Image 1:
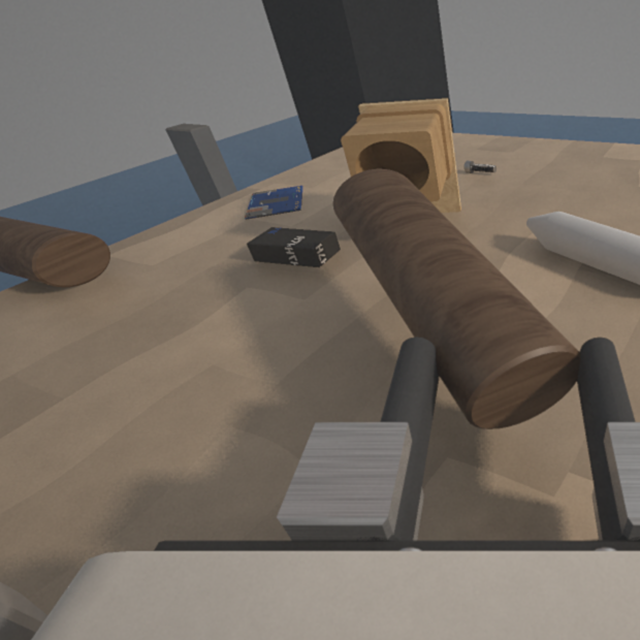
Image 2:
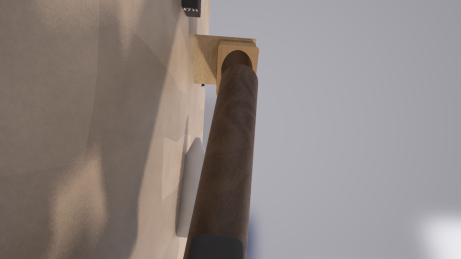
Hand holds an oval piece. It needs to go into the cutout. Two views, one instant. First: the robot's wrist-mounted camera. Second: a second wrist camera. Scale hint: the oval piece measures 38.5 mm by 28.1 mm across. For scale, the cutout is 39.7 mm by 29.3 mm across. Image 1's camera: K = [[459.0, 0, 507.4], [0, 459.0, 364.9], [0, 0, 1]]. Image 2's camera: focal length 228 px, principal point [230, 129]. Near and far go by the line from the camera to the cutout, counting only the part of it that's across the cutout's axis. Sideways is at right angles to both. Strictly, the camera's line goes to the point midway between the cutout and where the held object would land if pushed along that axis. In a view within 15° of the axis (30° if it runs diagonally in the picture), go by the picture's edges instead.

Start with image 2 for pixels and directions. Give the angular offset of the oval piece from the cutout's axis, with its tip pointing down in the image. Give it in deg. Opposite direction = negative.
-28.8
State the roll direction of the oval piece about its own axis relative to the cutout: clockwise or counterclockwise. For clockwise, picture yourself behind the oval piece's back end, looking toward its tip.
Clockwise
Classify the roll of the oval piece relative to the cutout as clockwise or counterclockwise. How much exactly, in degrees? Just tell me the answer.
Clockwise, 3.3°
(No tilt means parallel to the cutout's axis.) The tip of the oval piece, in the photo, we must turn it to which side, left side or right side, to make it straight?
left
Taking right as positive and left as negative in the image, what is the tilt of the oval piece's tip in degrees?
7.4°
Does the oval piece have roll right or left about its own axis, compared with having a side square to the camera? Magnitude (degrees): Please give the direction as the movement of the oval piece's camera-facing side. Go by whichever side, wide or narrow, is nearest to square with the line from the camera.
Right, 1.6°
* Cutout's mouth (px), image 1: [392, 170]
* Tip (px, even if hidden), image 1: [374, 199]
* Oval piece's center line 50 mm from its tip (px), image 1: [414, 248]
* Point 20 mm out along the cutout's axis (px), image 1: [384, 182]
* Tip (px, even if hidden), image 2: [239, 84]
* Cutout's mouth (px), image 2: [236, 72]
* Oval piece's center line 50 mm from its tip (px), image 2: [231, 139]
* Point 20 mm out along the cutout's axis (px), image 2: [237, 77]
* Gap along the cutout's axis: 43 mm
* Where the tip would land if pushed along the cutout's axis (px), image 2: [236, 72]
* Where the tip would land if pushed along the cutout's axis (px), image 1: [392, 169]
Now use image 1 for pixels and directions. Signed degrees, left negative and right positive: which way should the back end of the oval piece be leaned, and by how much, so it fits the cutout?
-25.5°
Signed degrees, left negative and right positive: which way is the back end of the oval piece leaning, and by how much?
+25.5°
